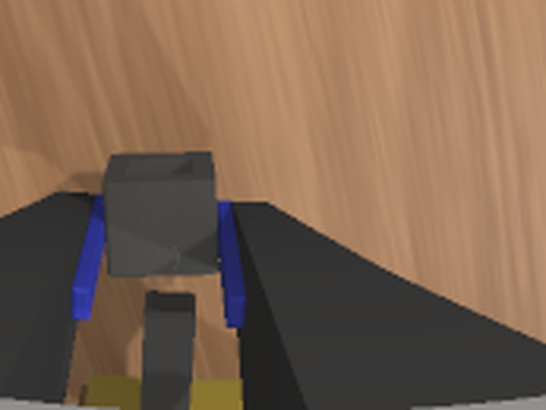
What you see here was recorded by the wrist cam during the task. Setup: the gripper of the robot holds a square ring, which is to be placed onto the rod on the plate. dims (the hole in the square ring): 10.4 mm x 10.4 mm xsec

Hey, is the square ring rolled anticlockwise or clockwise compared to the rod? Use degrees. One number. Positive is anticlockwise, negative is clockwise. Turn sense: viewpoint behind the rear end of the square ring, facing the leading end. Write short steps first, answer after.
Across its leading end, its midline runs from (111,257) to (216,254)
Matched to the rod, that would run from (111,257) to (216,254)
So it's rolled about 0°
Answer: 0
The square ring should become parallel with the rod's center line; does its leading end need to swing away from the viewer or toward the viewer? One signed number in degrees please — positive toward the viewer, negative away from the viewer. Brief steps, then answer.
If it were straight, the square ring would be seen about 63° from end-on
It's seen about 68° from end-on
Its rear end leans 68 - 63 = 5° away from the viewer, so its leading end points toward the viewer
Answer: -5
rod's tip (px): (170,301)
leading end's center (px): (164,256)
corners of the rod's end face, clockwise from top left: (150,290), (190,292), (191,312), (149,310)
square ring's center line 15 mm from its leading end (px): (160,172)
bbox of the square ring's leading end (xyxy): [107, 236, 219, 277]
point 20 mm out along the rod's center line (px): (175,196)
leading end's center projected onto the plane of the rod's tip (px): (161,299)
